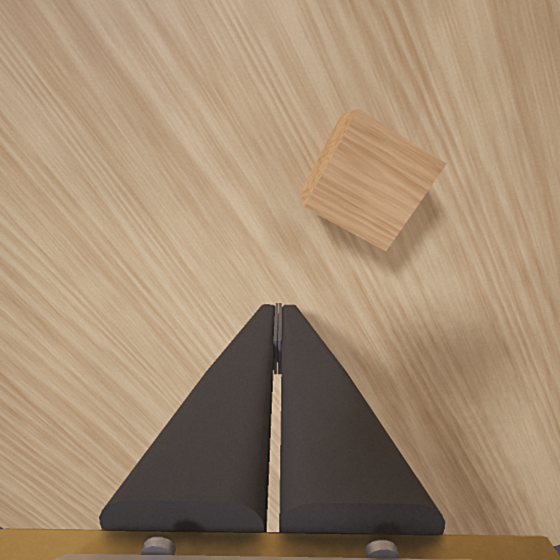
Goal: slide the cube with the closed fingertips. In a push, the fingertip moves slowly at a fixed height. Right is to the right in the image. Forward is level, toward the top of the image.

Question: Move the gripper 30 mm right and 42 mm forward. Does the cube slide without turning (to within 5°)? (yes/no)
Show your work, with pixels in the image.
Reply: The push goes from [278, 318] to [365, 213].
In the image, it goes mostly up.
The center of mass is at [362, 179].
The push's line passes right of the center of mass.
Pushing up, right of the center of mass, turns it counterclockwise.
Answer: no
